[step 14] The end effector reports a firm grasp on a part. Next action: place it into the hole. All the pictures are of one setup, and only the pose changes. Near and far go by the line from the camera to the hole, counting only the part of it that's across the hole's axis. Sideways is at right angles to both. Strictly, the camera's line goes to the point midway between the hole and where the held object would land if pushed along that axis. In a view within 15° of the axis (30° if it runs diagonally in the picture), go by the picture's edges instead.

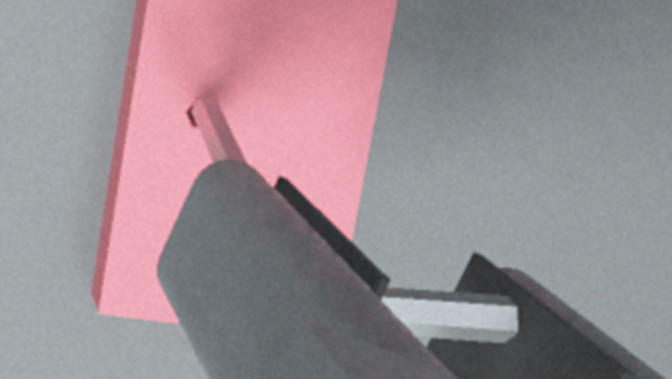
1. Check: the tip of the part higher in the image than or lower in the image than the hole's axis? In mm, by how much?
1.2 mm higher
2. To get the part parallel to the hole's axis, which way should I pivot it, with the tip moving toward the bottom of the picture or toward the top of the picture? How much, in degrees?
5° down
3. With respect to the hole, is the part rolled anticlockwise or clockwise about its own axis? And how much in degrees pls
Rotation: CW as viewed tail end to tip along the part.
5° anticlockwise
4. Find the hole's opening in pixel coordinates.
(202, 113)

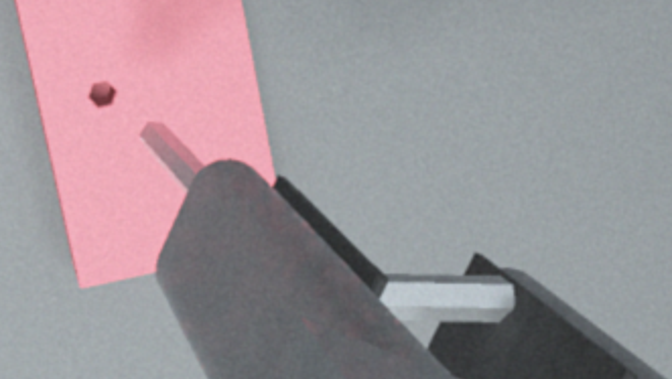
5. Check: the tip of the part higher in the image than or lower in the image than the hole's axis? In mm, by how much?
0.4 mm higher
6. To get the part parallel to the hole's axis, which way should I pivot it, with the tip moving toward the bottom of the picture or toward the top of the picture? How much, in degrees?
1° up
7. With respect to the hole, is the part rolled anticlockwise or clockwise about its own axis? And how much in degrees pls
16° clockwise
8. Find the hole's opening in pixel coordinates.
(102, 94)

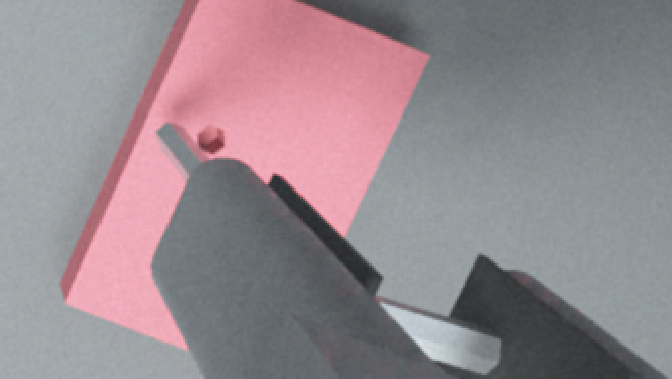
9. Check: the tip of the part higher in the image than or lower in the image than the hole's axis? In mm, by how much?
3.3 mm higher
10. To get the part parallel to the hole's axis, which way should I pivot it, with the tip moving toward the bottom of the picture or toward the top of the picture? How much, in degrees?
0°
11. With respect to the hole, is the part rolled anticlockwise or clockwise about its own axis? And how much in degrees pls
4° anticlockwise
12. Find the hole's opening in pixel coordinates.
(212, 140)

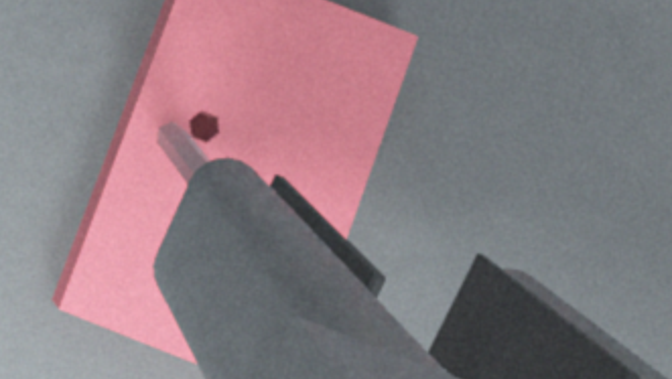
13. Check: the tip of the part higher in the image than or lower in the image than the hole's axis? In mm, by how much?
1.5 mm lower
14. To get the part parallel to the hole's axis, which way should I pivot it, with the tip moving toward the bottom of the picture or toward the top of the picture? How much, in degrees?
14° down
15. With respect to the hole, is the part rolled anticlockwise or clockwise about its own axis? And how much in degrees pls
13° clockwise
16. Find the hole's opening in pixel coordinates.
(204, 126)

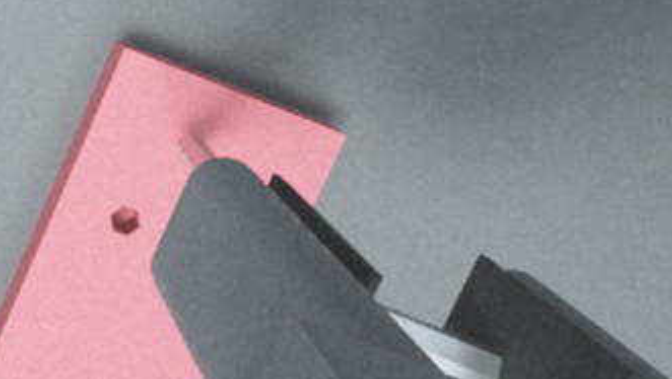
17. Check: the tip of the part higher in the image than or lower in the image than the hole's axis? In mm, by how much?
13.5 mm higher
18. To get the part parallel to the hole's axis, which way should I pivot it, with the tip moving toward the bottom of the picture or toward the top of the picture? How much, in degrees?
1° up
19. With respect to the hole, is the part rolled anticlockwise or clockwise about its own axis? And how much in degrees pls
0°
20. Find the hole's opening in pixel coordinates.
(125, 221)

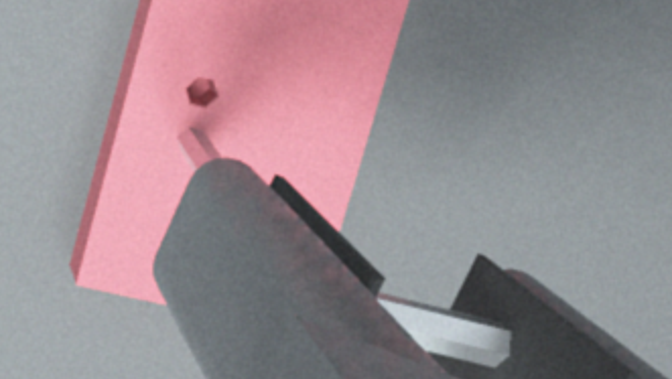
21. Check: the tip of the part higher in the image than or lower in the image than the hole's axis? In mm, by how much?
7.8 mm lower
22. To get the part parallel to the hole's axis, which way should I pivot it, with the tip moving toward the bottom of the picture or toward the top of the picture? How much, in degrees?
1° up
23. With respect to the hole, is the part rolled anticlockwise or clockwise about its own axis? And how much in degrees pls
0°
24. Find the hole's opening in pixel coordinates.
(202, 92)

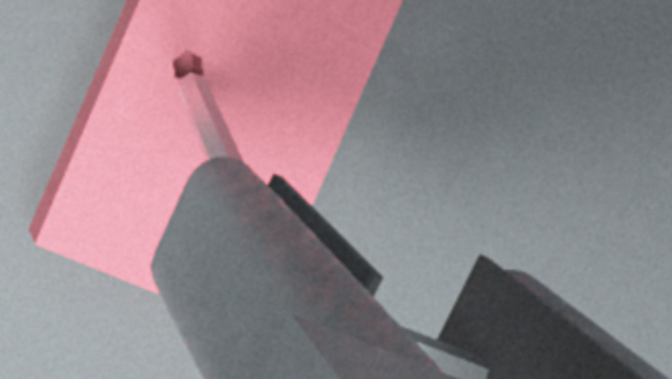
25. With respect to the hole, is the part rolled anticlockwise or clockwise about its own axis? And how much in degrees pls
1° anticlockwise
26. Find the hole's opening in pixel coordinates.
(188, 67)

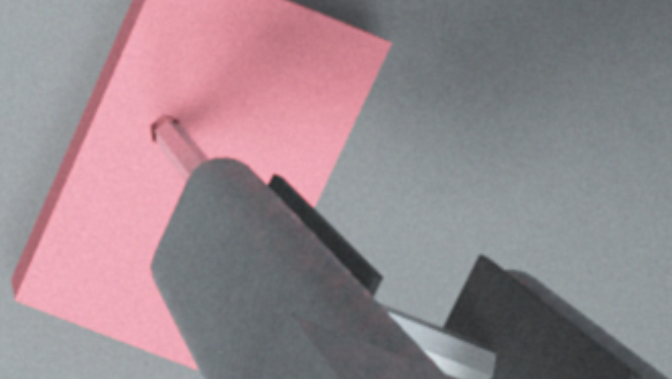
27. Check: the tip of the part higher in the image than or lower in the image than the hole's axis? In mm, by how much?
0.0 mm
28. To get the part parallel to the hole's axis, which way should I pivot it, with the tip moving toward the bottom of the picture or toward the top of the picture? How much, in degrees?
0°
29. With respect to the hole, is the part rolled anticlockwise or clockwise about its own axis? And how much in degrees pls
0°
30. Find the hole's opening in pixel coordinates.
(165, 130)
